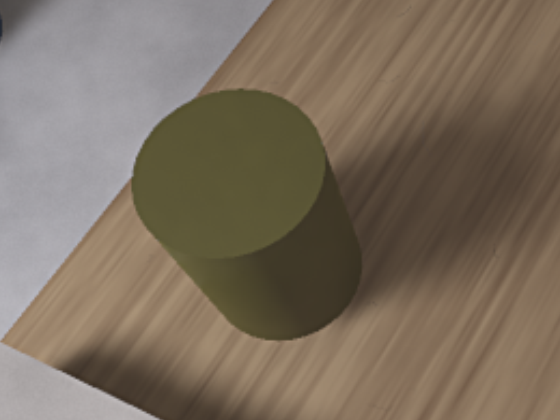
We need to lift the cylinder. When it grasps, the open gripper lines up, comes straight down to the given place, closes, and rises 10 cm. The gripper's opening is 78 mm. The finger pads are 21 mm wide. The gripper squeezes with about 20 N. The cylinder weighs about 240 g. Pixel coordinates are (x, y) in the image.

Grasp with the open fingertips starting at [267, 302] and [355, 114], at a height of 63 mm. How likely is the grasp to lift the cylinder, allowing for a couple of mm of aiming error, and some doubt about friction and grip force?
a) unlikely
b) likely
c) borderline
c
